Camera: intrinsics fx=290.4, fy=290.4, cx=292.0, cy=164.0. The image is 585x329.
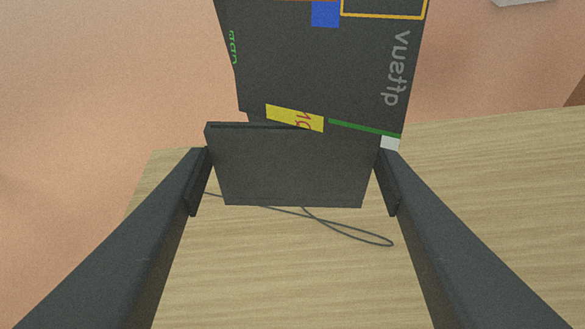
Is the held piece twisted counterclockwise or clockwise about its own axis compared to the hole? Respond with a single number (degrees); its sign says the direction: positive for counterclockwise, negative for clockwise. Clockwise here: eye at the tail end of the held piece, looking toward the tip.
-30
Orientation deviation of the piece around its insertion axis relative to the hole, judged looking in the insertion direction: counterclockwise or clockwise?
clockwise
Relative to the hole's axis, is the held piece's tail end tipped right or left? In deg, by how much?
left, 1°
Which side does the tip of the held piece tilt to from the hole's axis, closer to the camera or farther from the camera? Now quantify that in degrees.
closer, 14°
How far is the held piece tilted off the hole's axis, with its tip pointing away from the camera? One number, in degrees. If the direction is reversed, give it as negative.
-14
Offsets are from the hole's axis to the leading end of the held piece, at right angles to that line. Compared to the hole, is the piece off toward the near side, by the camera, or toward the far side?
Toward the near side, 6.8 mm.
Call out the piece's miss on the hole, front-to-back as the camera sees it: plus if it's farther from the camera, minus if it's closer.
-6.8 mm
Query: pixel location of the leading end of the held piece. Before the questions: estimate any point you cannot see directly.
(307, 128)
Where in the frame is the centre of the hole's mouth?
(292, 127)
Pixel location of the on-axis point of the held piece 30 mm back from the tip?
(309, 17)
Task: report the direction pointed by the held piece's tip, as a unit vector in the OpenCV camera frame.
[0.02, 0.84, 0.54]
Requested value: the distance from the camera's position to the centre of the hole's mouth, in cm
9.7 cm
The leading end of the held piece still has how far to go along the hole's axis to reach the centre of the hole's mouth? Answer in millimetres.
5.5 mm
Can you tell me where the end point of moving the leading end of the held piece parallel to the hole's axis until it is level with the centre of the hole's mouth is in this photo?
(307, 141)
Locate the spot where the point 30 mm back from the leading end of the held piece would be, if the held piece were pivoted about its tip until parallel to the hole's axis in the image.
(312, 25)
